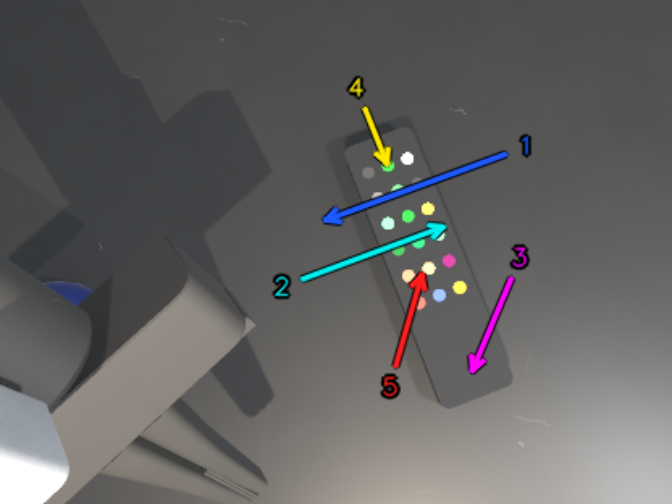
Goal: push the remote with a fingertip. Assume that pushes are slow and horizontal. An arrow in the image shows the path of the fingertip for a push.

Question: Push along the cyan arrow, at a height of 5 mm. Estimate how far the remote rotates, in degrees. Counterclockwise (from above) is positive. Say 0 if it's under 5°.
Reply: -31
